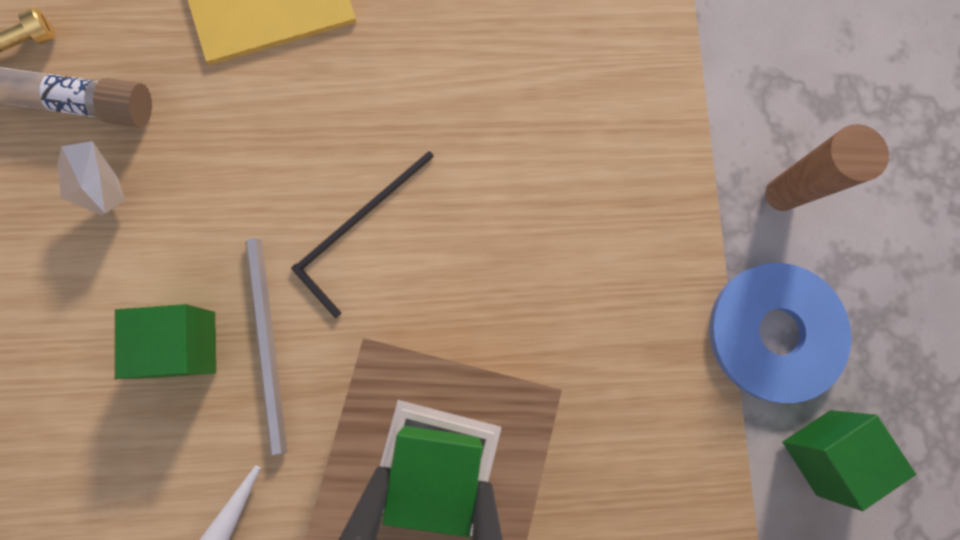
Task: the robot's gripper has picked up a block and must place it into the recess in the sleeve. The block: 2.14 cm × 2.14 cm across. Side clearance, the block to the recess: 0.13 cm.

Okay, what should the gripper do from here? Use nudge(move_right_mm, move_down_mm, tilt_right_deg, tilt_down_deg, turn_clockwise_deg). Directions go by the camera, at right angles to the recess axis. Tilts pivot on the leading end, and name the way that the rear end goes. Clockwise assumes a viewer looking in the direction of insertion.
nudge(-0.1, 0.4, 0, 0, 6)
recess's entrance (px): [435, 470]
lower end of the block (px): [435, 469]
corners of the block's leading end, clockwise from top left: [404, 425], [478, 436], [467, 514], [391, 503]
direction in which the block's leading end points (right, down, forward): [-0.04, 0.15, 0.99]
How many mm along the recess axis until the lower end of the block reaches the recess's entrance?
Unclear when looking along the axis: about 0 to 6 mm. A look from the side would help.
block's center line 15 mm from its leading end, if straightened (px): [434, 478]
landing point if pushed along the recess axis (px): [435, 468]
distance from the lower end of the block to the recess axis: 0.5 mm
